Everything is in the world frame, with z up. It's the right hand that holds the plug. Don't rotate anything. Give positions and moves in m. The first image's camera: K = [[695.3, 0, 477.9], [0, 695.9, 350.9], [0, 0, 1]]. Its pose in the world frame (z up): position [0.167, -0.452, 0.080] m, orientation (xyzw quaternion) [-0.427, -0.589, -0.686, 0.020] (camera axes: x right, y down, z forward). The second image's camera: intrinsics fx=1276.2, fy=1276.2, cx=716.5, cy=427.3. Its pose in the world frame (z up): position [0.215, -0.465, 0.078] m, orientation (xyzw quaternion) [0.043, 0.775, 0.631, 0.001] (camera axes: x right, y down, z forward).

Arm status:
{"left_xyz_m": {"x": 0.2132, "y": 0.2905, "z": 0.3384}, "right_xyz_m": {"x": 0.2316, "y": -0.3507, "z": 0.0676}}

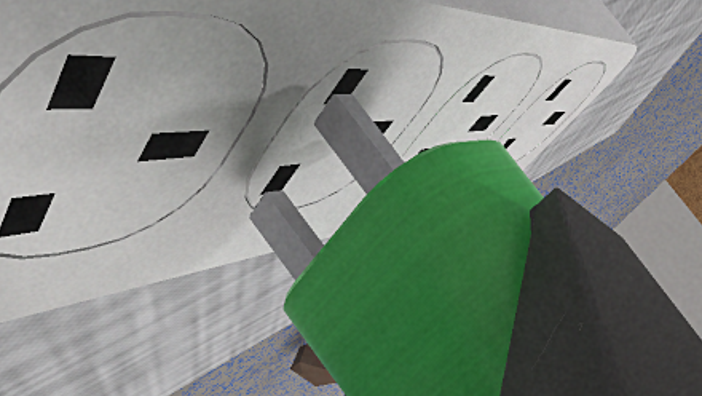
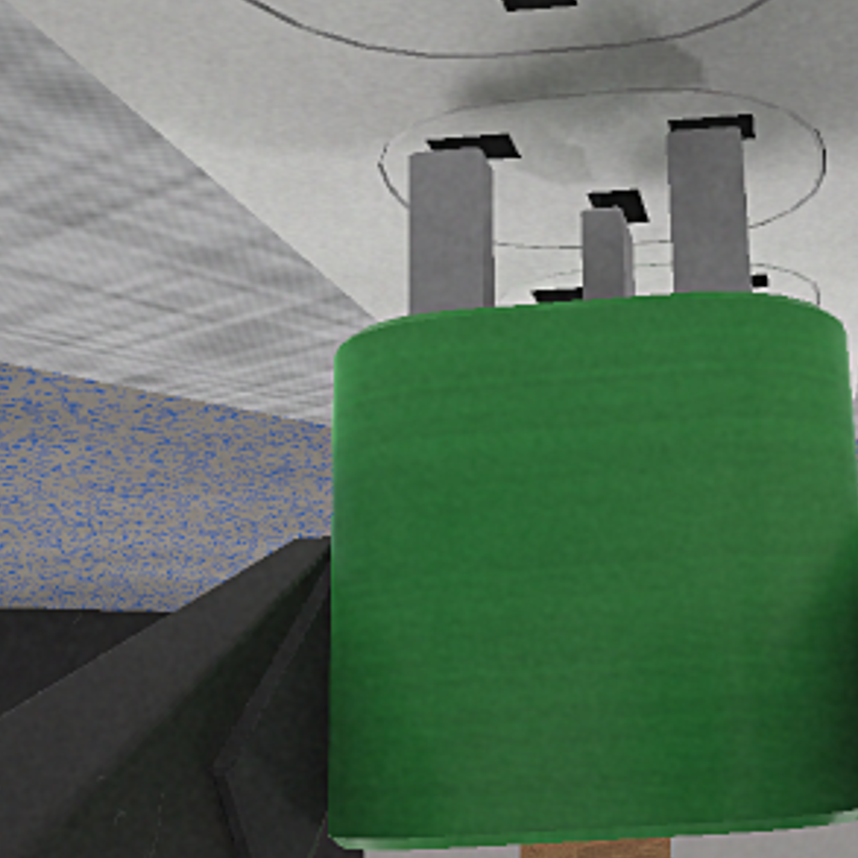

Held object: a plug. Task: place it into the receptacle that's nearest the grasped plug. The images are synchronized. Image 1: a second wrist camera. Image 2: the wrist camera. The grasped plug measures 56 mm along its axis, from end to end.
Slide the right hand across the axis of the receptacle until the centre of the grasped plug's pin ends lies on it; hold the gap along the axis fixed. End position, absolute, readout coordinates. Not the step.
{"x": 0.2312, "y": -0.3441, "z": 0.0676}
